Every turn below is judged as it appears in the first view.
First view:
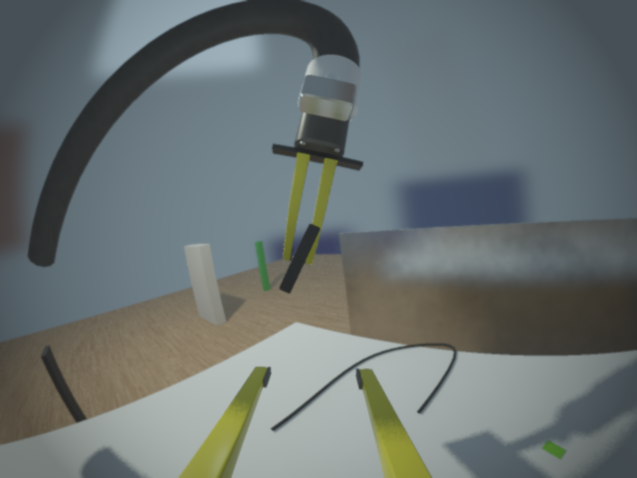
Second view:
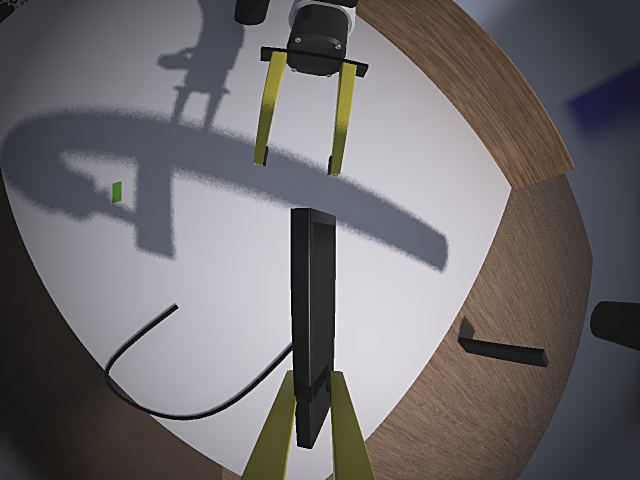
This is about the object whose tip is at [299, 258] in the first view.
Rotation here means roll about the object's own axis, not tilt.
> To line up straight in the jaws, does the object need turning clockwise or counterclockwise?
counterclockwise
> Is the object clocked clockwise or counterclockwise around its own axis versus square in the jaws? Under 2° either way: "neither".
clockwise
